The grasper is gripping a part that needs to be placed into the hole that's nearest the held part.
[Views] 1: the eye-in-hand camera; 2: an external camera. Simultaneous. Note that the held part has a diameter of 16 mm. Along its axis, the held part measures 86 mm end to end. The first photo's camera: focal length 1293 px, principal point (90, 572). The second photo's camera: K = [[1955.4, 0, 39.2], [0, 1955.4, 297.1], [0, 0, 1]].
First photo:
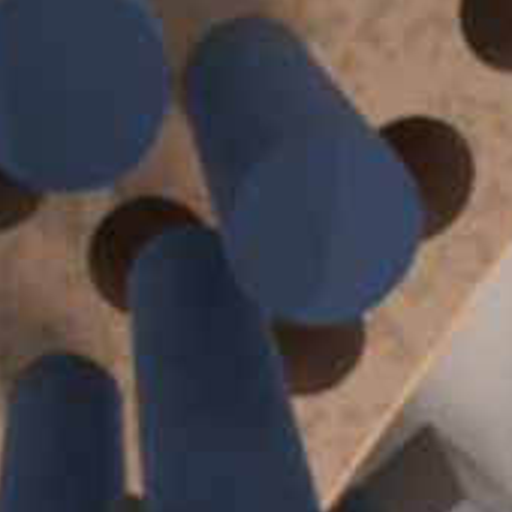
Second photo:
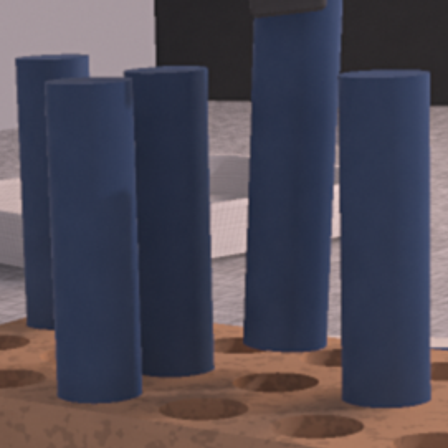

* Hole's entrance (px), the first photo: (150, 258)
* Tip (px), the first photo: (191, 286)
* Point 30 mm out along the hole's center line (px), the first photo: (161, 344)
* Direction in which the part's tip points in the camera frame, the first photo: [0.00, -0.57, 0.82]
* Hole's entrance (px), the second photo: (275, 382)
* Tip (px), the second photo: (284, 343)
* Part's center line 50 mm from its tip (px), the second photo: (295, 81)
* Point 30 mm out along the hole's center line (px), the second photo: (272, 225)
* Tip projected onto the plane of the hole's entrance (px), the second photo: (285, 376)
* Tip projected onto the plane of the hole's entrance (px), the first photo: (188, 269)

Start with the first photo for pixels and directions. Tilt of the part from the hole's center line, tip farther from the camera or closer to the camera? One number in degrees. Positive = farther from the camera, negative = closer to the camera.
-3

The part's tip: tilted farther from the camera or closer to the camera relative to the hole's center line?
Closer

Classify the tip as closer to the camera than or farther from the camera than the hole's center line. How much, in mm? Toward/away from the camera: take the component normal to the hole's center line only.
Farther, 2.4 mm

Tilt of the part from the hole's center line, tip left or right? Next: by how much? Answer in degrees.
Right, 1°

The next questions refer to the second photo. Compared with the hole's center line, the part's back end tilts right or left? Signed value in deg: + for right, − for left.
3

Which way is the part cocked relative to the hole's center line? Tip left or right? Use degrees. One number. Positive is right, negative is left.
-3
